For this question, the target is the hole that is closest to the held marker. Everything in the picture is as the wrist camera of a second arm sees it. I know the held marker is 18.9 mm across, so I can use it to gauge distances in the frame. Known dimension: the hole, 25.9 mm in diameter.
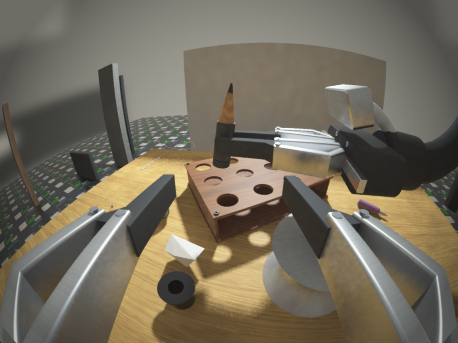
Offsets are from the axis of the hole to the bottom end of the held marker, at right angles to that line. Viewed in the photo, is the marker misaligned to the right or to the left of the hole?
Left
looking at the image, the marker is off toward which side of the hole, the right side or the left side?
the left side
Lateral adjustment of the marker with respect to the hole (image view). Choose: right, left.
Right
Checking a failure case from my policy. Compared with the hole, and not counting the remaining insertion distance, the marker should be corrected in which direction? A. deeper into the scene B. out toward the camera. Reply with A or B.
B
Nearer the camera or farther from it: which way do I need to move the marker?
Nearer the camera.
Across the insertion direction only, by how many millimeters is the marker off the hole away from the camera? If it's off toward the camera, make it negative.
+4 mm
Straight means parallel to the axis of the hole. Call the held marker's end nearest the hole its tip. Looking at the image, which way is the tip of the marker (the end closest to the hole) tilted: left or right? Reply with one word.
left
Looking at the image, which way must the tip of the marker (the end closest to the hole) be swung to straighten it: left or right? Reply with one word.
right
